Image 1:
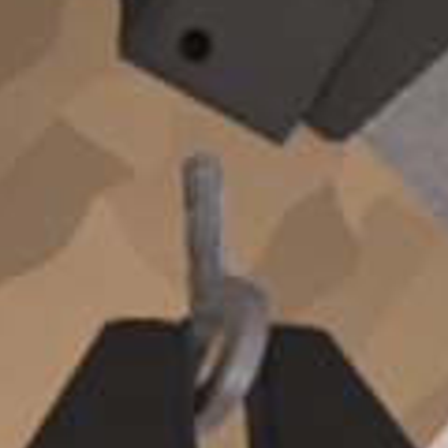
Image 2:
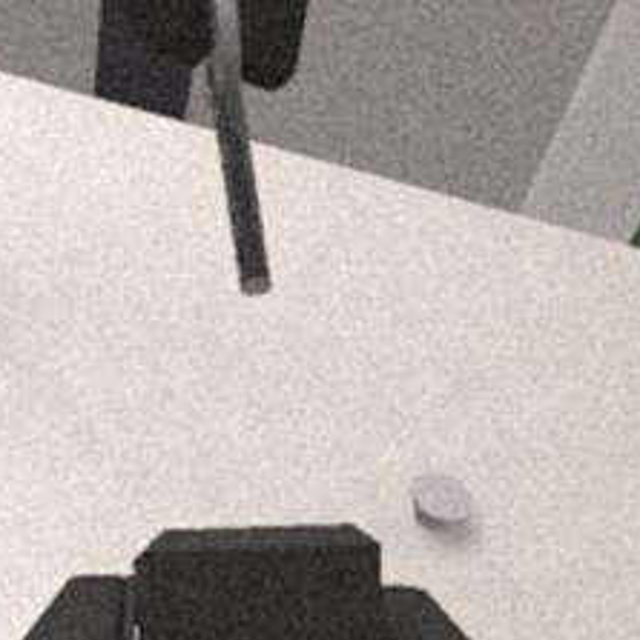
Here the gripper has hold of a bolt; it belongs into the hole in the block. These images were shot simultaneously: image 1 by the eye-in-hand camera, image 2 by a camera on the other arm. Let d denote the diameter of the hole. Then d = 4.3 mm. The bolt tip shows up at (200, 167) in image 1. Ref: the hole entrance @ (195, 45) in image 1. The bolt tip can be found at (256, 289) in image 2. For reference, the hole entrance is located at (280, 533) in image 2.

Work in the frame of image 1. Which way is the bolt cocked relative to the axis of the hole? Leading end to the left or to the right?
Right
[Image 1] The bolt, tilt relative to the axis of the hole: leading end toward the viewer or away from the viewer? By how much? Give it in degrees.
10.3° toward
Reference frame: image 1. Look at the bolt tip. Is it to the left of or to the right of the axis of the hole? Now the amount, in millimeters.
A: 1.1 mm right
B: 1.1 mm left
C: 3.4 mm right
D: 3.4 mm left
B
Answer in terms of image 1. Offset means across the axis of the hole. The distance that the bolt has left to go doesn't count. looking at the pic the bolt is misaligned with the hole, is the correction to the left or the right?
to the right
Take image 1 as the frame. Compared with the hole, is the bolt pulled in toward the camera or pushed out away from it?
Pushed out
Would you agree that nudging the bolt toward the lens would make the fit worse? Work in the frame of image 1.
No
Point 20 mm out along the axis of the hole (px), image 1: (203, 106)
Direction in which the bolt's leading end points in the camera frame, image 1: [-0.05, -0.74, 0.67]
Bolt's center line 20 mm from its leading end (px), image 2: (231, 127)
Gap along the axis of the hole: 28.8 mm
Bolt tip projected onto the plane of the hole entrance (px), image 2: (266, 535)
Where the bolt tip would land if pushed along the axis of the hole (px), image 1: (189, 73)
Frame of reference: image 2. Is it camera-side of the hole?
No.
